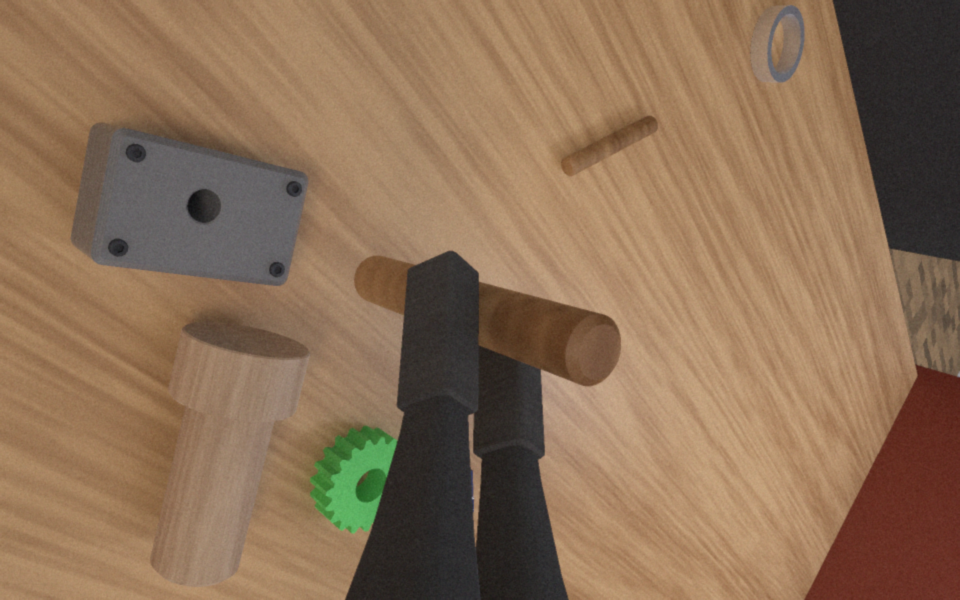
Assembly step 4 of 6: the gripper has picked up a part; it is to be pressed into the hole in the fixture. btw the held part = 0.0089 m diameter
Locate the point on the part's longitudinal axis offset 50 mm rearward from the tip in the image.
[539, 332]

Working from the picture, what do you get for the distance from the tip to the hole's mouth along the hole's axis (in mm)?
87.3 mm

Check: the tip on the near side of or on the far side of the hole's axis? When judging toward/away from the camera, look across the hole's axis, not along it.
near side

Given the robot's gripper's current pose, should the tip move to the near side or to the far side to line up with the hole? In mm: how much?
far side, 1.6 mm

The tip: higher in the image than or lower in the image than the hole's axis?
lower

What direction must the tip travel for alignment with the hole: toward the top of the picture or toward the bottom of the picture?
up

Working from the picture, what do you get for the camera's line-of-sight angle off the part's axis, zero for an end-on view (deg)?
27°

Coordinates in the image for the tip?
[373, 278]

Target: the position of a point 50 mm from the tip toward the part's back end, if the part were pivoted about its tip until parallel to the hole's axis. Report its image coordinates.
[573, 360]

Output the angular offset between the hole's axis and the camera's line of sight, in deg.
22°

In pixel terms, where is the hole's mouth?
[205, 206]

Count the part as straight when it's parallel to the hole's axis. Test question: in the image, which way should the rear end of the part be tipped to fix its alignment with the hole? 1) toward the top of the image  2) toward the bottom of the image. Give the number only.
2

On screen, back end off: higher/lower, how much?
Higher, 2°

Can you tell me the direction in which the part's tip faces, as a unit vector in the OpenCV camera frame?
[-0.55, -0.17, 0.82]

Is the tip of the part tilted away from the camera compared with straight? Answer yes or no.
yes

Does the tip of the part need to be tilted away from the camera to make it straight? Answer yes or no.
no

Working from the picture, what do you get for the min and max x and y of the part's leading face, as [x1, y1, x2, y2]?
[357, 260, 389, 295]
